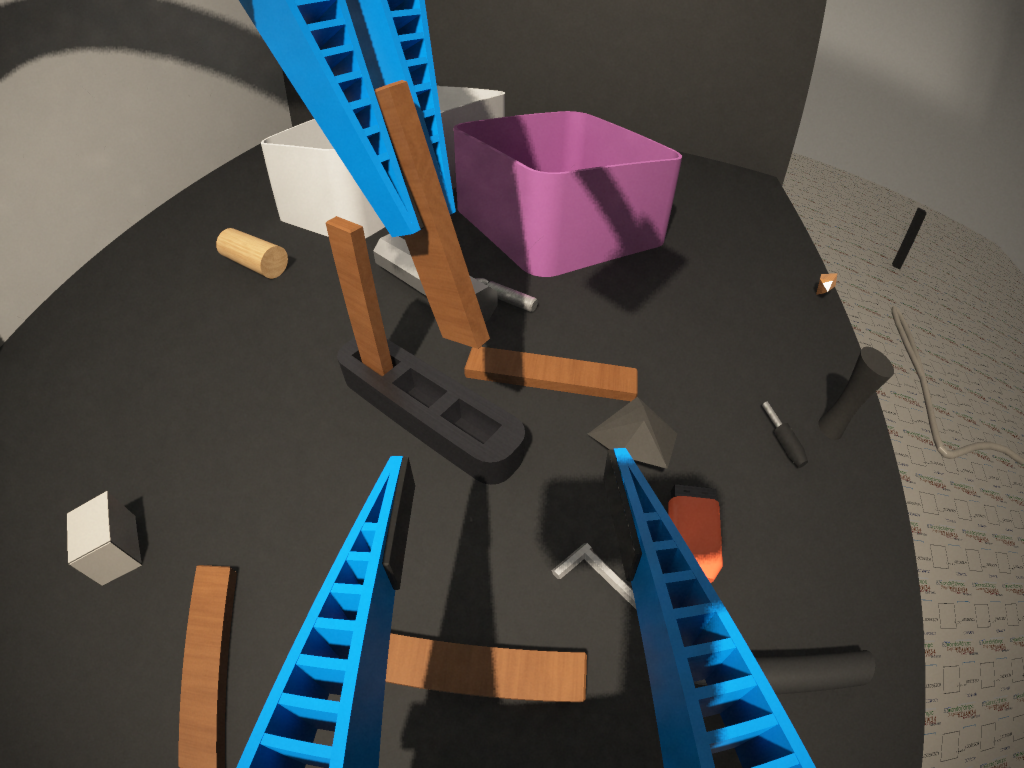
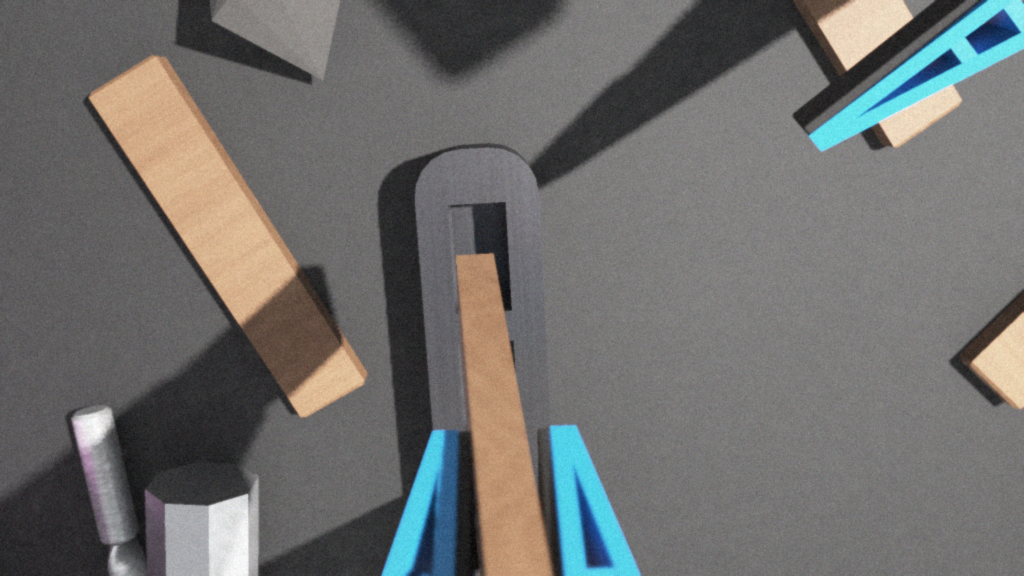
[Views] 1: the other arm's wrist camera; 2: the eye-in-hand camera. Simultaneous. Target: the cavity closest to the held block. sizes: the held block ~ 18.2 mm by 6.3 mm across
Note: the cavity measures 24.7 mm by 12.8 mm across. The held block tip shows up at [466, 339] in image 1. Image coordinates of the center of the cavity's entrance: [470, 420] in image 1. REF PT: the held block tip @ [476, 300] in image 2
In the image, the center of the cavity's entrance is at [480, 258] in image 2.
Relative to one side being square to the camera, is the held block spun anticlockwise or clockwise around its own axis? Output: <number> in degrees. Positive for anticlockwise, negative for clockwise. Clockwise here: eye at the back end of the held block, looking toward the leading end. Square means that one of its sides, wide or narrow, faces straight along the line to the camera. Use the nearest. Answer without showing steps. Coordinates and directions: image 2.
-5
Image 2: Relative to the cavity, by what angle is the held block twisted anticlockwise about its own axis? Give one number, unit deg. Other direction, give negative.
-1
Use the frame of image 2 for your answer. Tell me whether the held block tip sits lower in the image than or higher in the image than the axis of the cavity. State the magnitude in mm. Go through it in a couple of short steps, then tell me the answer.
Leading end at [476, 300], cavity at [480, 258]
Gap along the axis ≈ 47.2 mm
Pushed straight in, it lands at [479, 253]
Its miss has a component of 5.4 px toward the top of the picture
Scale that way ≈ 4.41 px/mm
Offset = 5.4 / 4.41 = 1.2 mm
Answer: Higher, 1.2 mm
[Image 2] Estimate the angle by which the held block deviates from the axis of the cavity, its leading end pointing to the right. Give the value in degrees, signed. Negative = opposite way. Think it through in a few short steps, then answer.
Leading end at [476, 300]
50 mm back along its center line: [500, 487]
If it were straight, that would be at [468, 393]
The difference has a component of 30.6 px to the right
At about 8.22 px/mm, that's 30.6 / 8.22 = 3.7 mm
Its back end leans asin(3.7 / 50) = 4° that way, so its leading end points to the left
Answer: -4
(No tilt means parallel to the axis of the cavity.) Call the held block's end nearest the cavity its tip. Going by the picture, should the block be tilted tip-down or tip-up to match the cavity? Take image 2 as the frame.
tip-down
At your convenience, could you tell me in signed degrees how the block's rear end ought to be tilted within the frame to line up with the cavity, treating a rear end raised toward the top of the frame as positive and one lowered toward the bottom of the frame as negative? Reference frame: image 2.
+15°
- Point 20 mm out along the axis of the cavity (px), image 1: [467, 389]
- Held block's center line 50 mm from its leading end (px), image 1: [420, 210]
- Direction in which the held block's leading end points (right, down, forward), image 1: [0.23, 0.74, 0.64]
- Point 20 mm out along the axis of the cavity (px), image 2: [478, 276]
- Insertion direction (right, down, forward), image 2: [-0.02, -0.21, 0.98]
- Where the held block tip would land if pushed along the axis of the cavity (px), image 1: [472, 421]
